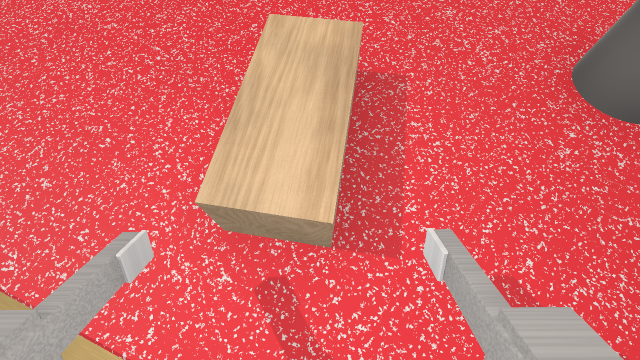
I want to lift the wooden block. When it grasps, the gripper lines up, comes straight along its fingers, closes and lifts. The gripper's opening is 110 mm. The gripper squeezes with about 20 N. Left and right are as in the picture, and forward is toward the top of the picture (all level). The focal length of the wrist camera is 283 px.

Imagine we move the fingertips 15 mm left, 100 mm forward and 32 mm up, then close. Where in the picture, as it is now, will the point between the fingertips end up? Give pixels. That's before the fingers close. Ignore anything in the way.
[258, 10]

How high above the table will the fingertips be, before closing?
83 mm

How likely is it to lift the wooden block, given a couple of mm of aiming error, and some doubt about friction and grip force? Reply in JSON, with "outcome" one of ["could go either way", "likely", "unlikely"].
{"outcome": "unlikely"}

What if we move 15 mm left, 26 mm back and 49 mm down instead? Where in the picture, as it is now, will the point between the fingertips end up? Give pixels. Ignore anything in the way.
[266, 317]

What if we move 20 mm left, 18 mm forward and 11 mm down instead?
[249, 209]

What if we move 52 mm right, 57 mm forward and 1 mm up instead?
[400, 124]
